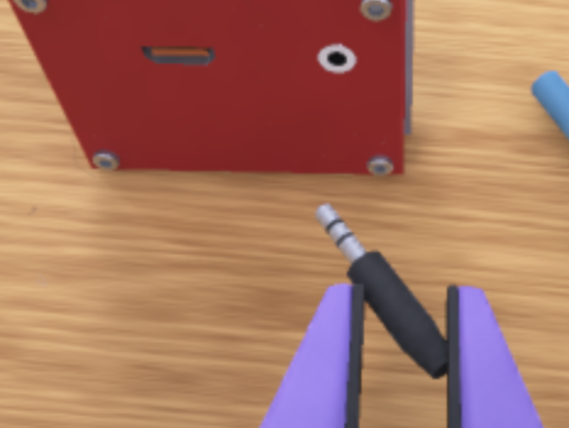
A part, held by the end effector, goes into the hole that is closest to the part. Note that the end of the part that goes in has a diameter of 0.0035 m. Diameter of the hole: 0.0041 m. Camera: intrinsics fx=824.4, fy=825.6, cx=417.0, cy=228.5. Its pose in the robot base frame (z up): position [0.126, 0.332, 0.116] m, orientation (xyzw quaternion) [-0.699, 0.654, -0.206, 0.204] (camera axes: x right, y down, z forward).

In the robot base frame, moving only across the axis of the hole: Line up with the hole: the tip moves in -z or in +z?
-z
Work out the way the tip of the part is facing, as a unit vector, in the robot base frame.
[0.79, 0.61, -0.04]
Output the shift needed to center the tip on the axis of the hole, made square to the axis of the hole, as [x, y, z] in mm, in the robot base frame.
[0.0, -0.1, -1.7]
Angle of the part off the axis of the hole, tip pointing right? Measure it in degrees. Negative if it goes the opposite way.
-34
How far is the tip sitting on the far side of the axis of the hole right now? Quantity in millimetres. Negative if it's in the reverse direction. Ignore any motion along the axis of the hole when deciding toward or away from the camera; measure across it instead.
-2
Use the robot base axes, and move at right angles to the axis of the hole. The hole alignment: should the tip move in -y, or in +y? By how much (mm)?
0 mm
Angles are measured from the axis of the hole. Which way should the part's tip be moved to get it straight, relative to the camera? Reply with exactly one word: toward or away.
toward
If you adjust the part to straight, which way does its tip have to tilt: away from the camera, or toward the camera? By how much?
Toward the camera, 8 degrees
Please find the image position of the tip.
(321, 209)
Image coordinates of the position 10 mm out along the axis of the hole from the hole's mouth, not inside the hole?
(333, 95)
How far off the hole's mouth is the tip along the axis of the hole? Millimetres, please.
38 mm
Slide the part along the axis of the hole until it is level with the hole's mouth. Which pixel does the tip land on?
(336, 52)
